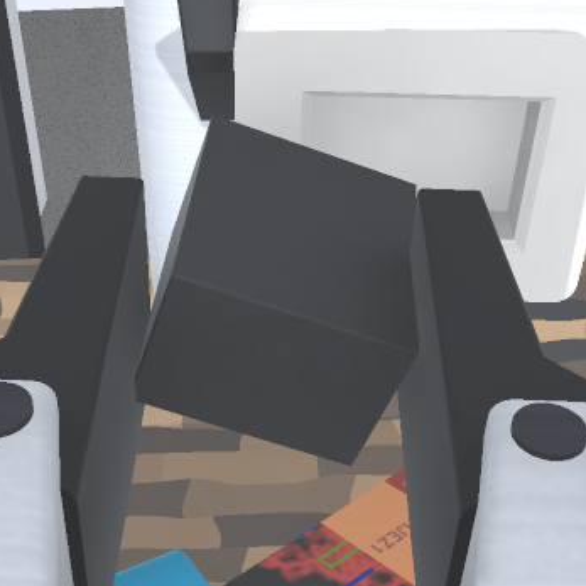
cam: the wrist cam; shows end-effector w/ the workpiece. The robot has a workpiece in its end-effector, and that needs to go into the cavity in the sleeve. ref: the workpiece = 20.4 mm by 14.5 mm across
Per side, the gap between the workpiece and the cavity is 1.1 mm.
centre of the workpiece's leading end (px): (290, 208)
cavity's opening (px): (418, 176)
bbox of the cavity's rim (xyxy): [306, 100, 543, 245]
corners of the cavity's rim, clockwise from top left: (312, 100), (543, 107), (515, 245), (306, 239)
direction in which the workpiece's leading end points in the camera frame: [0.09, -0.67, 0.74]
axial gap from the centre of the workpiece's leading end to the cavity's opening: 8 mm
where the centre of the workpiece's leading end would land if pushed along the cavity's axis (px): (291, 166)
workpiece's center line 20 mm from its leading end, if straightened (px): (287, 341)
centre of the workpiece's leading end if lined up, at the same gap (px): (424, 219)

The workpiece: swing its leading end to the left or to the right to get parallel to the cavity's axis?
left

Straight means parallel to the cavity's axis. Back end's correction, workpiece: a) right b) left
a

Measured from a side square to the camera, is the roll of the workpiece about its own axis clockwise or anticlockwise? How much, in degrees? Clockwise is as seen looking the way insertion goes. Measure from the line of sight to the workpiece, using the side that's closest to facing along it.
clockwise, 13 deg

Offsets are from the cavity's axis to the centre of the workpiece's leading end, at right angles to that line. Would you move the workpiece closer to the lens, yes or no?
No

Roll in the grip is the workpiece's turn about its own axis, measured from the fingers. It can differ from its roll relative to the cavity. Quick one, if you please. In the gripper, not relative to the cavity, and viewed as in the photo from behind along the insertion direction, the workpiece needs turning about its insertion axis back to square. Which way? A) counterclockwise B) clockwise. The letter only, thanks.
A

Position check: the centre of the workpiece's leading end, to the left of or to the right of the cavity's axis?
left

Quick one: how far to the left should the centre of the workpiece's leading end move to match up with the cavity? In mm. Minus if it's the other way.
-13

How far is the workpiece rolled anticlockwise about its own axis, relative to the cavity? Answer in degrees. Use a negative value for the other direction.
-18

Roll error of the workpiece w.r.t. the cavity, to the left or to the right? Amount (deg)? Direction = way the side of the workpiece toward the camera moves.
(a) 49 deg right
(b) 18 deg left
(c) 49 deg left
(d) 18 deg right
d
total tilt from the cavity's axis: 4 deg
